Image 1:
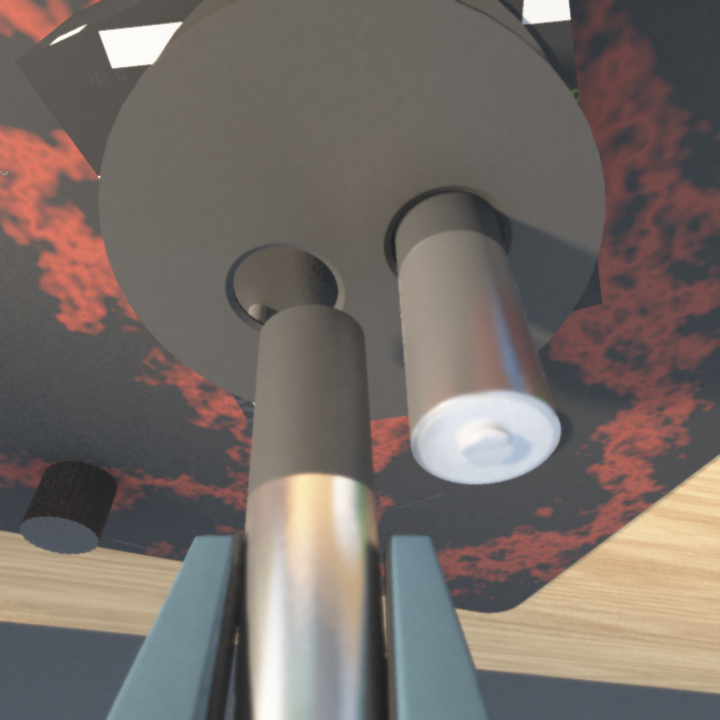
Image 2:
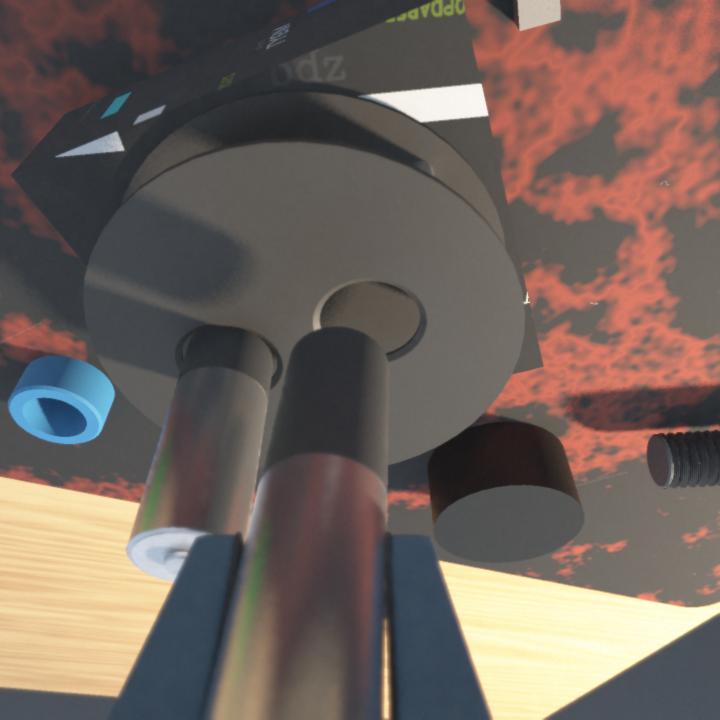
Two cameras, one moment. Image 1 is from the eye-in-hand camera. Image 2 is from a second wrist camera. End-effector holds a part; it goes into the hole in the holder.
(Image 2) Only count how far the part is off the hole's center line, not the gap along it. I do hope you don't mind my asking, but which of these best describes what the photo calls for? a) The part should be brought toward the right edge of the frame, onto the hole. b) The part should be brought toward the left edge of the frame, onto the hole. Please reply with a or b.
a
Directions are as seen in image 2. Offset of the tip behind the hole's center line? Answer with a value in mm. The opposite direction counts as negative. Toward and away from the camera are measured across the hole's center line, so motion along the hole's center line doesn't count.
0
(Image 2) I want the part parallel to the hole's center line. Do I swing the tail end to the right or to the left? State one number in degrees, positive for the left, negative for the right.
-3
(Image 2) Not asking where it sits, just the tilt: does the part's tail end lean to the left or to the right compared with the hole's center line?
left
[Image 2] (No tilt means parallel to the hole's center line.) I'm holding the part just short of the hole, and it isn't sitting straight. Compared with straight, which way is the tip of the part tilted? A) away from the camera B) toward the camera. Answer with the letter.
A
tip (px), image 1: (312, 339)
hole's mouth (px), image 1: (285, 293)
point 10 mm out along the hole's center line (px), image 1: (280, 328)
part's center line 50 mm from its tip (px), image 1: (311, 648)
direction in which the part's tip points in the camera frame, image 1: [-0.05, -0.78, 0.62]
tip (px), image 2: (338, 366)
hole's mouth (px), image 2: (369, 324)
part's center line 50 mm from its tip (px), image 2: (306, 628)
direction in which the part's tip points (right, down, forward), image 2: [0.05, -0.60, 0.80]
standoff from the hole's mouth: 12 mm
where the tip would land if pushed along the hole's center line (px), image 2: (340, 322)
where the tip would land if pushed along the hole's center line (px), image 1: (316, 295)
